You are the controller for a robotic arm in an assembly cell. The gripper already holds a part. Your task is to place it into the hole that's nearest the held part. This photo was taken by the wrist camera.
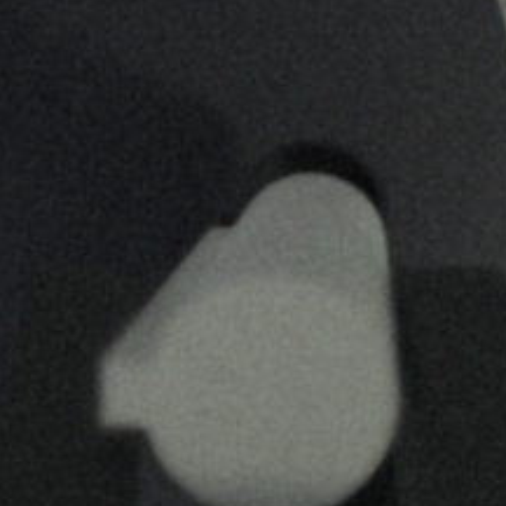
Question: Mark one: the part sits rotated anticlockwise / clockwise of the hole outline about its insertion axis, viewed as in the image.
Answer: clockwise
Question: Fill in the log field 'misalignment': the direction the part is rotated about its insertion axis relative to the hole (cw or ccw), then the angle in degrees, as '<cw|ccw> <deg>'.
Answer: cw 19
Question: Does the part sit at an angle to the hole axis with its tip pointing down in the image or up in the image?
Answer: down
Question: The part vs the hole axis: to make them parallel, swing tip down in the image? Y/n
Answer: no
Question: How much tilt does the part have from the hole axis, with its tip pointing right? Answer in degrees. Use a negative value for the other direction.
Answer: 5
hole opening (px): [312, 214]
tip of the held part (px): [310, 248]
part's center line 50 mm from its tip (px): [278, 362]
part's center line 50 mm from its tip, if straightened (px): [359, 406]
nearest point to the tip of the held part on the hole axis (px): [327, 253]
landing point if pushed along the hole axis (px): [298, 210]
